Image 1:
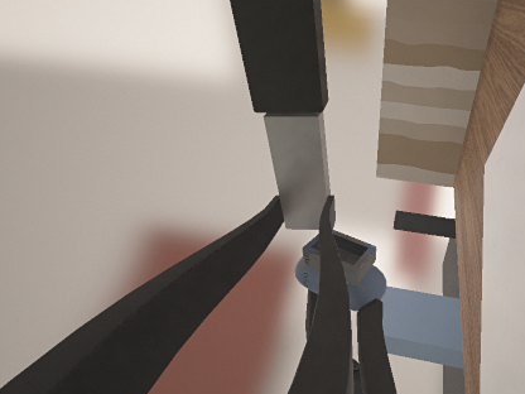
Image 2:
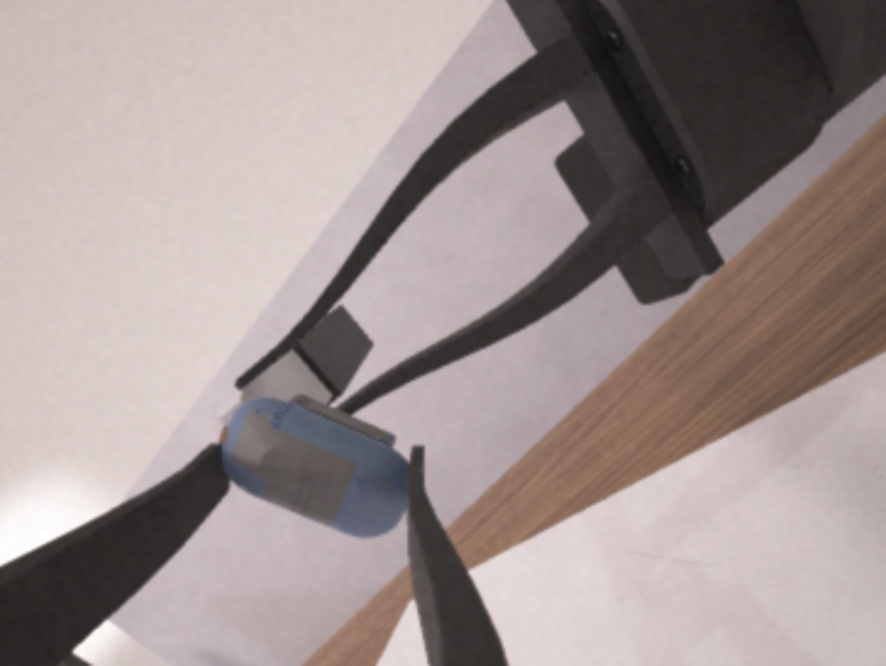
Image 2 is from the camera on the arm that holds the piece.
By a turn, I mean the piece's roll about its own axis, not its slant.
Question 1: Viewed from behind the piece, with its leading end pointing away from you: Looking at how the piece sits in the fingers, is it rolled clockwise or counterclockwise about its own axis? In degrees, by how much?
clockwise, 23.9°

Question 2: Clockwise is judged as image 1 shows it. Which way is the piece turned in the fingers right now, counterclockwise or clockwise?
counterclockwise

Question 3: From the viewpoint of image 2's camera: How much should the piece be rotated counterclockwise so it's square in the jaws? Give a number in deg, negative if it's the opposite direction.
23.9

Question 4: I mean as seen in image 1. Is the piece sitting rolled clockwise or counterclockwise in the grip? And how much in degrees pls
counterclockwise, 23.9°
